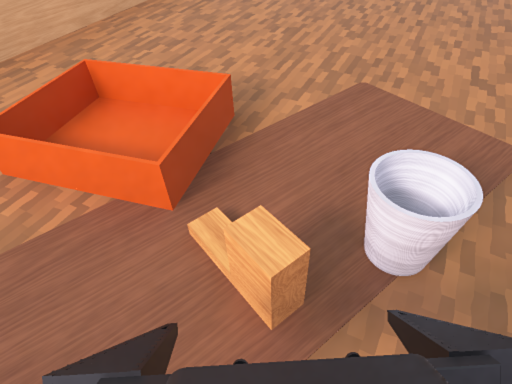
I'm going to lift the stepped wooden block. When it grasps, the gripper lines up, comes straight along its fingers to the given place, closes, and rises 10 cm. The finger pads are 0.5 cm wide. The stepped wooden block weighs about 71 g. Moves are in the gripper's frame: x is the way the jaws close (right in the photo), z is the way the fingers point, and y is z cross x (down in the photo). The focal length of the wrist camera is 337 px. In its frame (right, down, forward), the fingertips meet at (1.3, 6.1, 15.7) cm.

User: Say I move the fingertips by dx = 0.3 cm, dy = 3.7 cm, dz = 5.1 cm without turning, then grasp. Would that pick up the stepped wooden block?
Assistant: No.

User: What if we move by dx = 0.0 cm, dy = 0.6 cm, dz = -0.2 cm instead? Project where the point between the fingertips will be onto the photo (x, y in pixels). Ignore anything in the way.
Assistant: (283, 336)

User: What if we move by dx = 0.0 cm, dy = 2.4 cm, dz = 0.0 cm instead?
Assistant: (285, 370)
